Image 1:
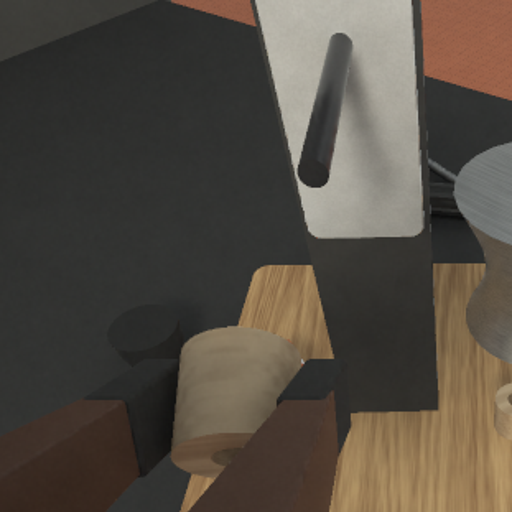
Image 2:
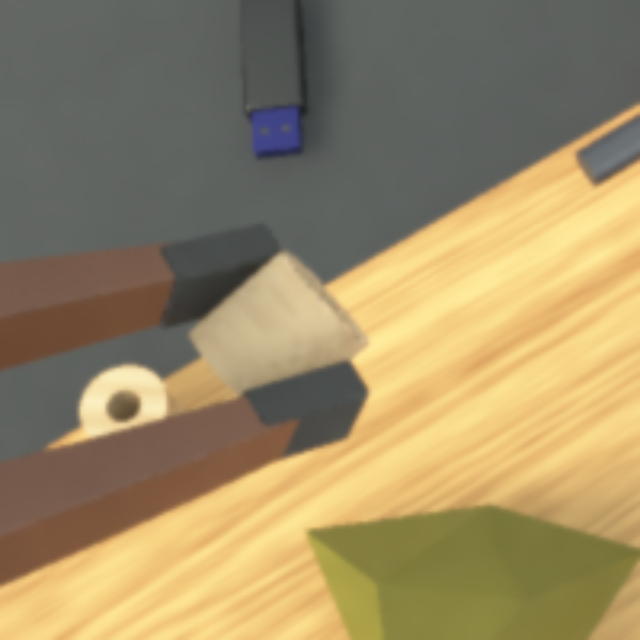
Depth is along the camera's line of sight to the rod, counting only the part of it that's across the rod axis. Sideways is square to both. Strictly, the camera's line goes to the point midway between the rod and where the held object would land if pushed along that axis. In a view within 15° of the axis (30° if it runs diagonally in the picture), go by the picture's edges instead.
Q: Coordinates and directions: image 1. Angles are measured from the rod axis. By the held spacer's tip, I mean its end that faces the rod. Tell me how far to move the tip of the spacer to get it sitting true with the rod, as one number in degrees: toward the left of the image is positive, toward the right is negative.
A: -9°
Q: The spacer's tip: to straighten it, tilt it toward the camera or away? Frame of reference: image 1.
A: Away, by 9°.
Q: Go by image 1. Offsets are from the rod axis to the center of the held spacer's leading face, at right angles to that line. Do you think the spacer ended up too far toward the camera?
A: No
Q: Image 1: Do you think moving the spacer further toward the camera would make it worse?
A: No
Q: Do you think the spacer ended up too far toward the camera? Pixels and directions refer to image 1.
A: No
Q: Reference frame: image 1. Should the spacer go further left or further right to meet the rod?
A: right
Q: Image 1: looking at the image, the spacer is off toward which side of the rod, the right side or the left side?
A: the left side
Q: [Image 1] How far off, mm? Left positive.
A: 4.7 mm
